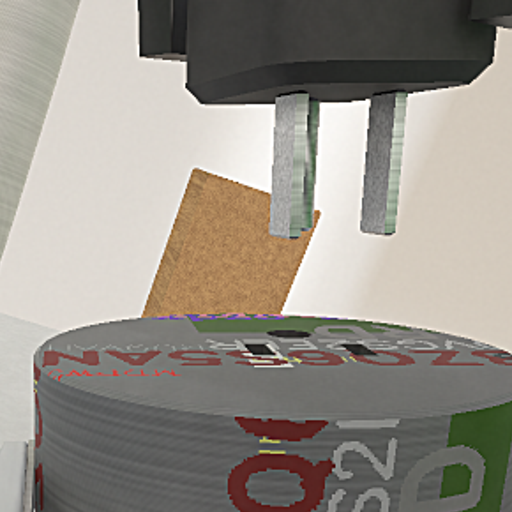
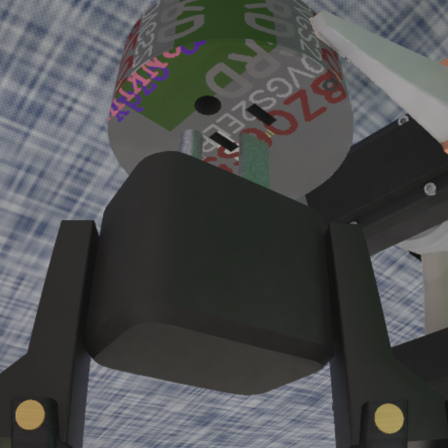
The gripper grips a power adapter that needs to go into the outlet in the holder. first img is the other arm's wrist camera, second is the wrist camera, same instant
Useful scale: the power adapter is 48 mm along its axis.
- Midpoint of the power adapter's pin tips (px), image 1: (313, 233)
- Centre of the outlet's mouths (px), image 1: (299, 342)
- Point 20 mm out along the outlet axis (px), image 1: (312, 184)
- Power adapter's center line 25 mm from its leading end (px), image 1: (326, 25)
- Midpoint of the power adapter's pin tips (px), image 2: (216, 146)
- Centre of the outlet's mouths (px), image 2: (226, 118)
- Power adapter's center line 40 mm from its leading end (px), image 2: (209, 322)
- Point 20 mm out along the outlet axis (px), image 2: (226, 183)
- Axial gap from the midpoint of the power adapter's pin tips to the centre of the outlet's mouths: 13.6 mm
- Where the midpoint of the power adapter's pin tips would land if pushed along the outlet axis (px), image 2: (216, 103)
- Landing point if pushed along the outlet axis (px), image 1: (304, 335)

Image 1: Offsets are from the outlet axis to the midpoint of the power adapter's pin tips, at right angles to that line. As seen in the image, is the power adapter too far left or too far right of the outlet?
Too far right

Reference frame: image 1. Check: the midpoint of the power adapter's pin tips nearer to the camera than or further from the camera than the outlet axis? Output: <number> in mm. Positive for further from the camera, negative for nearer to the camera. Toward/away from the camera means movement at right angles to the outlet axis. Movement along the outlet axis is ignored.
5.2

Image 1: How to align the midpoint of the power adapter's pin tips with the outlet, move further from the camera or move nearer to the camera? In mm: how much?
Nearer, 5.2 mm

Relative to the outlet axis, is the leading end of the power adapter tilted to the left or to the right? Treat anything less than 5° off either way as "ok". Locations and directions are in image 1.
ok

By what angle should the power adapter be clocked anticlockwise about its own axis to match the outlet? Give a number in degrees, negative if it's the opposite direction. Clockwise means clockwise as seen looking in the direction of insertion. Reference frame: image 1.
-11.0

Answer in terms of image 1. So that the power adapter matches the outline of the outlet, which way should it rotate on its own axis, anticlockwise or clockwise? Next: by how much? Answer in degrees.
Clockwise, 11.0°

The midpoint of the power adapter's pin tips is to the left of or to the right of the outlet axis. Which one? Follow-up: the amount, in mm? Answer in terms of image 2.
Left, 2.2 mm

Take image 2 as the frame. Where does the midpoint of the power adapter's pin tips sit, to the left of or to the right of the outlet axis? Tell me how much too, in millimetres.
Left, 2.2 mm

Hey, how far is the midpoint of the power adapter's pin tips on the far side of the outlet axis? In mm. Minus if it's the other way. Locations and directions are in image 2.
-4.7

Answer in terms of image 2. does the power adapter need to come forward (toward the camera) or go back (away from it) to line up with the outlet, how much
back, 4.7 mm
